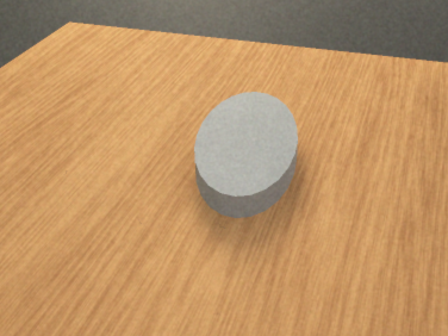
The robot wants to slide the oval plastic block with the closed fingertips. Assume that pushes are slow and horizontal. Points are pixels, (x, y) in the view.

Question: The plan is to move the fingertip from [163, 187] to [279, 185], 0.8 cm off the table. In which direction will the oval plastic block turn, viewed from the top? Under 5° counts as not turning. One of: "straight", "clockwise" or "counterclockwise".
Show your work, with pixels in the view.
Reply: In the view, it goes mostly right.
The center of mass is at [246, 146].
The push's line passes below the center of mass.
Pushing right, below the center of mass, turns it counterclockwise.
Answer: counterclockwise
